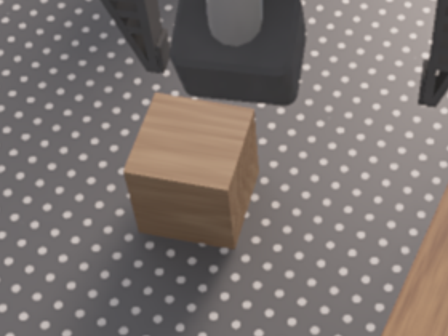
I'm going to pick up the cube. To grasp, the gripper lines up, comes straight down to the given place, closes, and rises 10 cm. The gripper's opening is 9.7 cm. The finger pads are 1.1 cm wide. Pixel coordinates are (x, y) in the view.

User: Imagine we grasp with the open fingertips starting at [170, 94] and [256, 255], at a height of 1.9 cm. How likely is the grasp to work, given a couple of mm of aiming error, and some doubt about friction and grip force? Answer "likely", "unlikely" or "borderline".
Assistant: borderline
